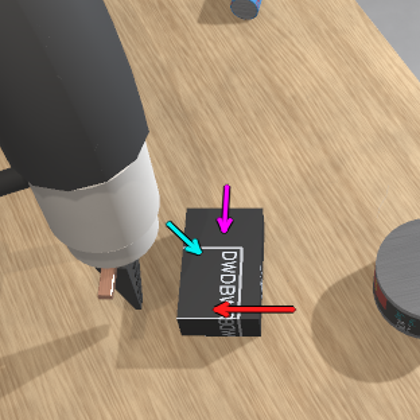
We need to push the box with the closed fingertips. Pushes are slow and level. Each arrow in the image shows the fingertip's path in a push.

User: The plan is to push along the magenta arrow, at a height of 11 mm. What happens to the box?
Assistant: It slides along with almost no turn.
